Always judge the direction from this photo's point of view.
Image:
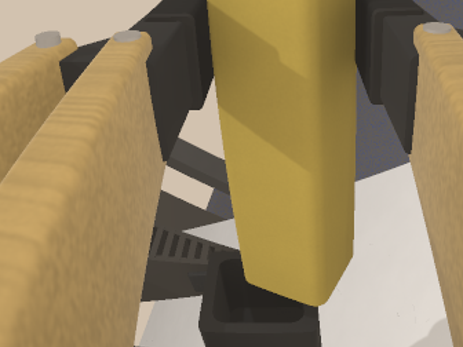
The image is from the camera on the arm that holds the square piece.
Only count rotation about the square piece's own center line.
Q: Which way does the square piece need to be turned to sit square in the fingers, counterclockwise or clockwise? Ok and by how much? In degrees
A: 28 degrees counterclockwise
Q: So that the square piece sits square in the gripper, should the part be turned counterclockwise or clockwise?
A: counterclockwise
